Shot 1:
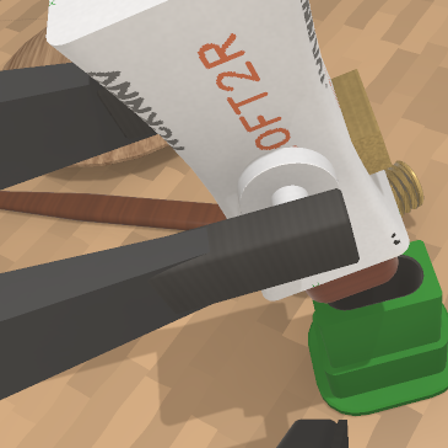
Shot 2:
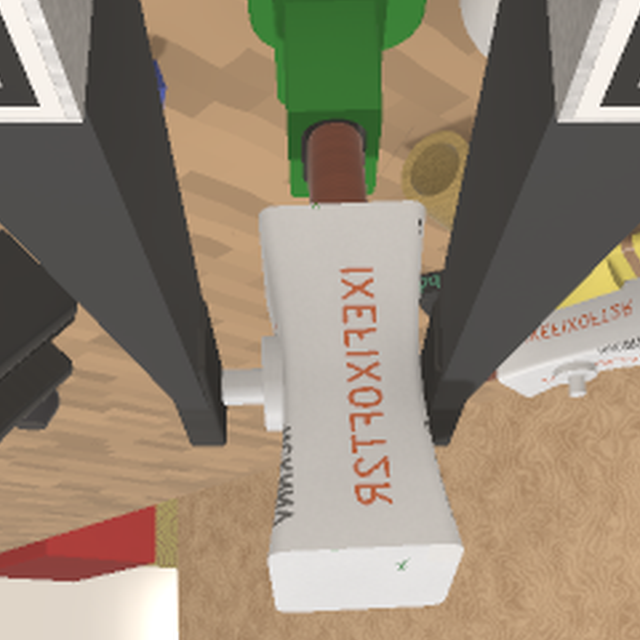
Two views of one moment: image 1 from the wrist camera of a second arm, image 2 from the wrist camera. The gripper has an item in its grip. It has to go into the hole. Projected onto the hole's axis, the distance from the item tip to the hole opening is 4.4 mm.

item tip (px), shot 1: (353, 276)
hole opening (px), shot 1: (372, 281)
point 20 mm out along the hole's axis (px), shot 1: (365, 230)
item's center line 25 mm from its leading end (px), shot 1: (317, 213)
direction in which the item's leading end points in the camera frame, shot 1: [0.26, 0.49, 0.83]
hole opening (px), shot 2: (333, 156)
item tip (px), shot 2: (334, 164)
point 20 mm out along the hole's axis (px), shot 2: (338, 251)
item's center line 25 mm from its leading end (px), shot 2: (342, 275)
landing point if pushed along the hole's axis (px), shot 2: (333, 143)
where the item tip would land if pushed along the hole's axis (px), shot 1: (354, 286)

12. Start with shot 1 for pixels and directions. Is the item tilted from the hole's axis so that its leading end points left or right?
right

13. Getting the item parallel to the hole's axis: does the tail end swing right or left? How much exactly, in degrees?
11 degrees right

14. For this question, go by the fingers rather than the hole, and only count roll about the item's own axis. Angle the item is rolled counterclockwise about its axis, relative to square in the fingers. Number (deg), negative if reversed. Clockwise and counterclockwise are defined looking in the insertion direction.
0

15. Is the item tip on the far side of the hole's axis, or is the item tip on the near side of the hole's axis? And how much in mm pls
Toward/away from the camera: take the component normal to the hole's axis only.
0.6 mm to the near side

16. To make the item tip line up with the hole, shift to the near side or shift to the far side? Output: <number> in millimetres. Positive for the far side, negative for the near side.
0.6
